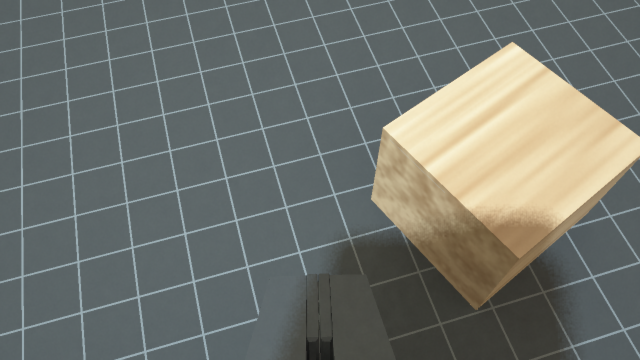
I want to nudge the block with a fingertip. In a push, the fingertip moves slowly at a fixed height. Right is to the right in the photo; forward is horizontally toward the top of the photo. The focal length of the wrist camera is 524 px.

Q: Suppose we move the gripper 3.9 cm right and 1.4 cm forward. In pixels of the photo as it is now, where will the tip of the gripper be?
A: (503, 244)

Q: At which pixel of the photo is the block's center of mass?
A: (494, 175)

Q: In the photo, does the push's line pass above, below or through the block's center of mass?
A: Below it

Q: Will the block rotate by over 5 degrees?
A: Yes
